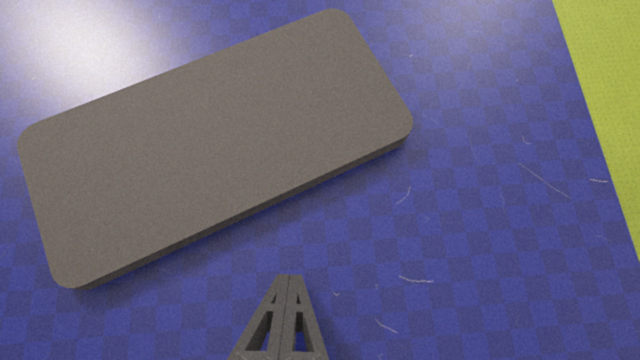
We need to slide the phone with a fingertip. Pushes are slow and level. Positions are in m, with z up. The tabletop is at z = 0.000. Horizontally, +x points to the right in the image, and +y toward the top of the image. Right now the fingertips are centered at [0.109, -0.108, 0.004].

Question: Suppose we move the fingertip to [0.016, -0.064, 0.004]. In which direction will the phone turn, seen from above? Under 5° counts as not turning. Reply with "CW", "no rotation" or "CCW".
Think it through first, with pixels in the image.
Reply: The push goes from [289, 279] to [66, 170].
In the image, it goes mostly left.
The center of mass is at [220, 135].
The push's line passes below the center of mass.
Pushing left, below the center of mass, turns it clockwise.
Answer: CW
